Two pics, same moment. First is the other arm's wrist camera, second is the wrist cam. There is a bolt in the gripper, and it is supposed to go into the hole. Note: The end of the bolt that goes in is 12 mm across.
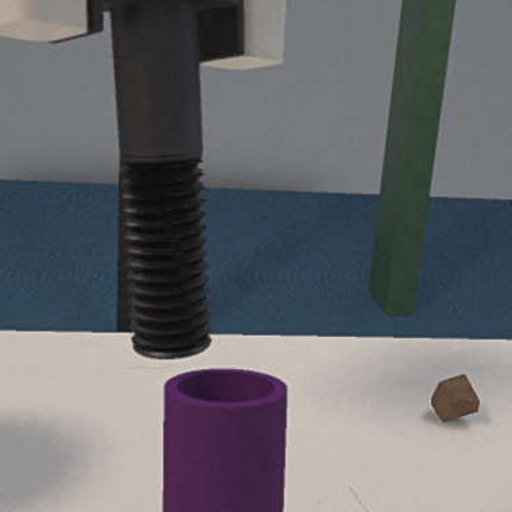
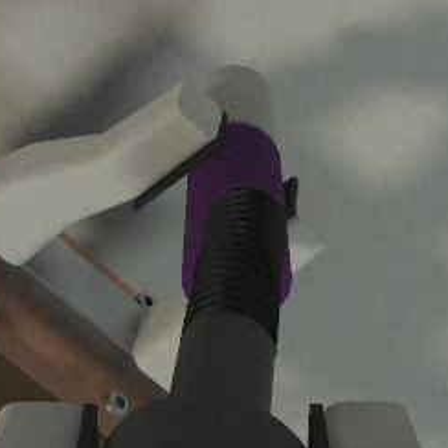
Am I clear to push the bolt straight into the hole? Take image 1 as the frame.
No. Swing the bolt's back end 3° right and 5° away from the camera, pivoting on its tip. Shift the bolt 7.7 mm right and 10.1 mm towards the camera. Then guide it straight in.
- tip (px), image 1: (172, 346)
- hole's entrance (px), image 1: (225, 386)
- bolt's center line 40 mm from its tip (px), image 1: (156, 67)
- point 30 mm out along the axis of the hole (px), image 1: (230, 163)
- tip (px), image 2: (246, 218)
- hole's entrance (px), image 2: (236, 279)
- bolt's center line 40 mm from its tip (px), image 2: (216, 423)
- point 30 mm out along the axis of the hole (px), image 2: (239, 423)
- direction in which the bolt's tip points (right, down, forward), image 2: [0.11, -0.40, 0.91]
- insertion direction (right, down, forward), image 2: [0.01, -0.38, 0.92]
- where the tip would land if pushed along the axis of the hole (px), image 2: (246, 207)
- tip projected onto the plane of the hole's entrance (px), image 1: (171, 364)

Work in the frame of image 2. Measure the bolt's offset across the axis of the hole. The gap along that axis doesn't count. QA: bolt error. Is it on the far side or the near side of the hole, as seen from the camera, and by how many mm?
Near side, 12.6 mm

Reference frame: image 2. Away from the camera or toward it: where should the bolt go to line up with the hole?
Away from it
